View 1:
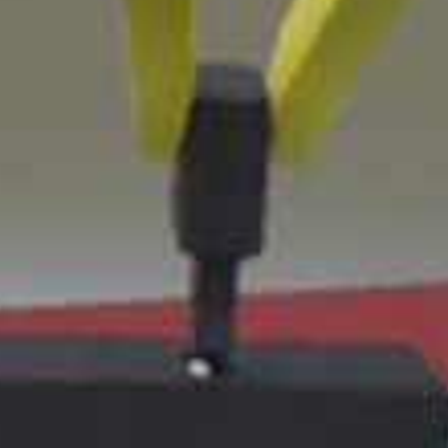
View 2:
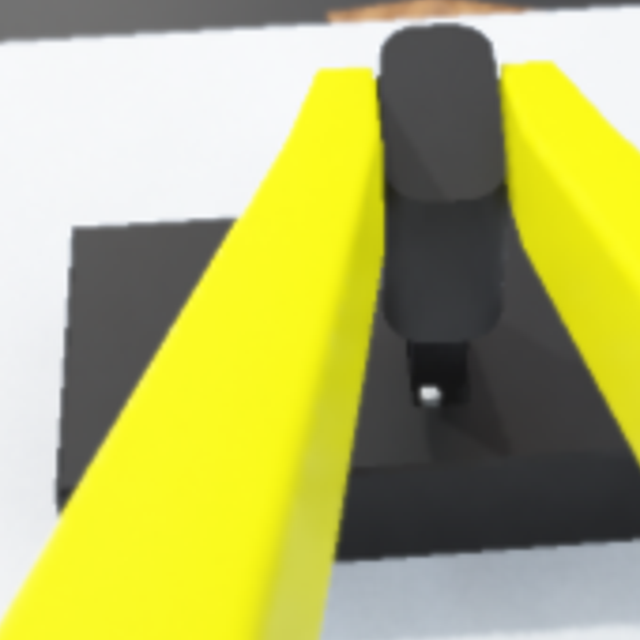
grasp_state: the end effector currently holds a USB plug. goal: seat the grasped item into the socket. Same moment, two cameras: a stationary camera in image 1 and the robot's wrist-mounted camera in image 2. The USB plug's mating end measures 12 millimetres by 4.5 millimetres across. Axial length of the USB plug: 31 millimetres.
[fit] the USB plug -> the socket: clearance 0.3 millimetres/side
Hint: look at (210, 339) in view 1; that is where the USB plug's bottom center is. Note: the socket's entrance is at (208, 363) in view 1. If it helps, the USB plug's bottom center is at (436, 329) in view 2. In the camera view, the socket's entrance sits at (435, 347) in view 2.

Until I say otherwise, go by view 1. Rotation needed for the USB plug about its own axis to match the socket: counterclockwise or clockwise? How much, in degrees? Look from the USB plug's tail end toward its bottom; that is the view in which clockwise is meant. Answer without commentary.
Counterclockwise, 2°
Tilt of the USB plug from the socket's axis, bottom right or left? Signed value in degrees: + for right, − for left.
0
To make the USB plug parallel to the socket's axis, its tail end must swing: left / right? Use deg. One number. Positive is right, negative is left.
0
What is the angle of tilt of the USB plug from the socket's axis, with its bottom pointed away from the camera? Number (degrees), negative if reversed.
+6
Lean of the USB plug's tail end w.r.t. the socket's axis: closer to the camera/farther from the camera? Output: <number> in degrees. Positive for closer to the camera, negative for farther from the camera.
+6
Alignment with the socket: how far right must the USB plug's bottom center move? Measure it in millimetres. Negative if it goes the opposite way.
0.0
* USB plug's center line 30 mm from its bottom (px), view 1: (225, 85)
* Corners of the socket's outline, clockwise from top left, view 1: (179, 352), (224, 353), (238, 374), (193, 373)
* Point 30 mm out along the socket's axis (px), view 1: (222, 105)
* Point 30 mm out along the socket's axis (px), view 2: (439, 106)
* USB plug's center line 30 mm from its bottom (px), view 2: (441, 113)
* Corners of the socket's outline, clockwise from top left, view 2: (400, 294), (456, 290), (472, 403), (413, 408)
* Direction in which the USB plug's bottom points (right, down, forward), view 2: [0.00, 0.68, 0.73]
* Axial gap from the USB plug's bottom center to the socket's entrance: 2.9 mm
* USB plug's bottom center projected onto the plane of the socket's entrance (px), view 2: (435, 350)
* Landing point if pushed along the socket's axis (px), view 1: (209, 363)
